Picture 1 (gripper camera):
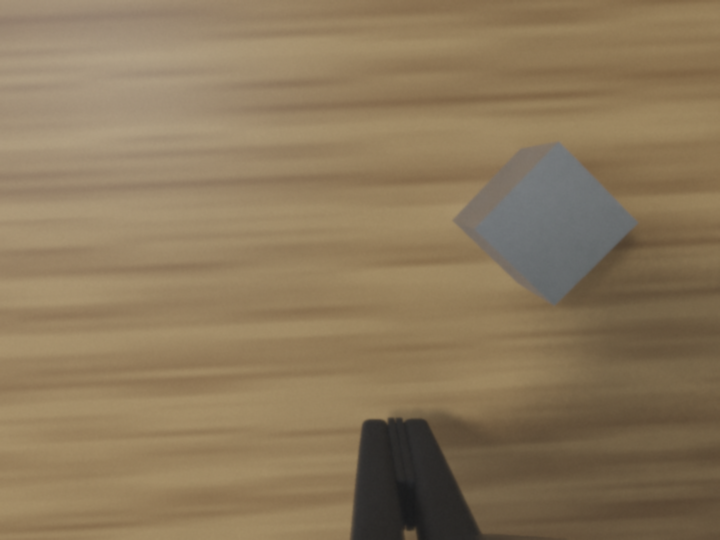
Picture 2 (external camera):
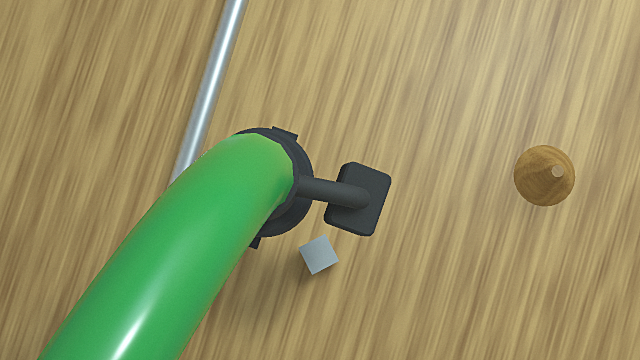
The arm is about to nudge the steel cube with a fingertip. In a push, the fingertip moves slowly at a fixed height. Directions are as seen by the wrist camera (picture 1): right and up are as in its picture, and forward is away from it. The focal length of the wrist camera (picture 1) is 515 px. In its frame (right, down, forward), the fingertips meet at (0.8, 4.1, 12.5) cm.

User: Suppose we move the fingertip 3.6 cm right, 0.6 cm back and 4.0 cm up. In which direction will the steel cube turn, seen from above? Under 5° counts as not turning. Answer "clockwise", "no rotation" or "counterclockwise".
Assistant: counterclockwise

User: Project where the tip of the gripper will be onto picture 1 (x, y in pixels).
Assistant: (552, 273)

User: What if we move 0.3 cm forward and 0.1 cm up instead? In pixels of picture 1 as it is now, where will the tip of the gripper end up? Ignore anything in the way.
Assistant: (393, 432)

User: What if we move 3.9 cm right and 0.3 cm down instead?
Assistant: (556, 450)
